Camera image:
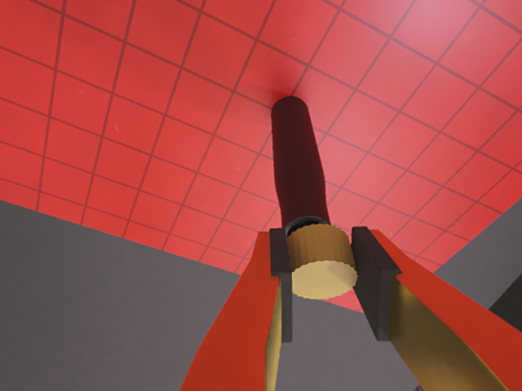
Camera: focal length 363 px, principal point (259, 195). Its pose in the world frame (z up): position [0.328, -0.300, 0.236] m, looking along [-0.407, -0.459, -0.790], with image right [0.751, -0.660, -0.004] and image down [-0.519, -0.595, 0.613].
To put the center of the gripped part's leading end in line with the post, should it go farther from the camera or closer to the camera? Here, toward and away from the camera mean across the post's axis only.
farther
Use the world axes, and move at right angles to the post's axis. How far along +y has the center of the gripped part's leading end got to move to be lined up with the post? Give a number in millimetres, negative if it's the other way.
-2.6
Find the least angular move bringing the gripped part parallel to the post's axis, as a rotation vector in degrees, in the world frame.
[-6, 4, 0]
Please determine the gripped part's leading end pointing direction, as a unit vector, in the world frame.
[0.06, 0.10, -0.99]
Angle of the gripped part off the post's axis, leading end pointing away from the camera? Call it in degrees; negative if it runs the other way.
-7
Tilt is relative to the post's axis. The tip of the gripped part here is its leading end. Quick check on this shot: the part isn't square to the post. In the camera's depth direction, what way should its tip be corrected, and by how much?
Away from the camera, 7°
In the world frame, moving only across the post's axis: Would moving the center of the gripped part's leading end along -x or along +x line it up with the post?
-x
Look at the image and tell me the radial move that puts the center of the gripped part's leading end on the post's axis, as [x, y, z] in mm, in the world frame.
[-5.1, -2.6, 0.0]
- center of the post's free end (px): (307, 235)
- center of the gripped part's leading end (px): (316, 245)
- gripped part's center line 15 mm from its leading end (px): (321, 277)
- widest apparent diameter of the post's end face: 49 px
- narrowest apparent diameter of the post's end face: 34 px
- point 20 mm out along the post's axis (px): (312, 271)
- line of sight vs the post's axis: 45°
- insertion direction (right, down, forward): [0.00, -0.61, 0.79]
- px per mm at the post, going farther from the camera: 1.6
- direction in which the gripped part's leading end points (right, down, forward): [-0.01, -0.70, 0.71]
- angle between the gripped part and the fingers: 29°
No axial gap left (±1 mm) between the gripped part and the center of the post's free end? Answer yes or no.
no
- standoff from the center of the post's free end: 11.0 mm
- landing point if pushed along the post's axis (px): (313, 226)
